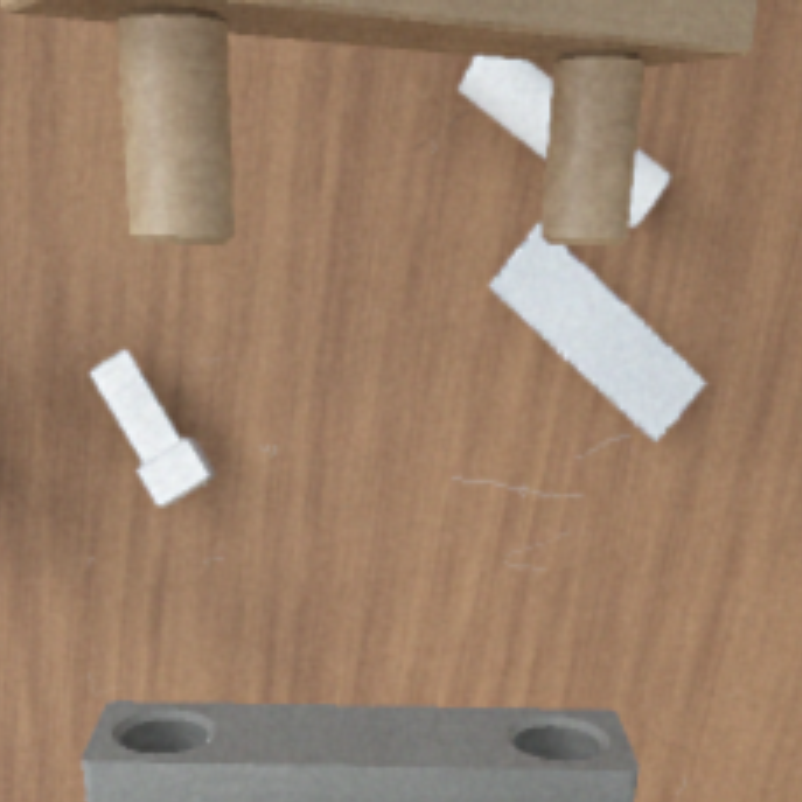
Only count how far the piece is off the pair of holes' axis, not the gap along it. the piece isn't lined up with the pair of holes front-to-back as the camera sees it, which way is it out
back, away from the camera

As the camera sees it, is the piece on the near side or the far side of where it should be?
the far side

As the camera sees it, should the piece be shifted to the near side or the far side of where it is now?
the near side

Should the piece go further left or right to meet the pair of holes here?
left

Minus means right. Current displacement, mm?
-2.7 mm

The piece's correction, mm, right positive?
-2.7 mm

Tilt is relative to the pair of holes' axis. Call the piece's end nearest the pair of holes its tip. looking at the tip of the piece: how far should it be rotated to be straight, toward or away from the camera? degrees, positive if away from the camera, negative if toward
+4°

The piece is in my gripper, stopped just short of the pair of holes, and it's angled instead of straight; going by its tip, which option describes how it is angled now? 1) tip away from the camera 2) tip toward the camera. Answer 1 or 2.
2
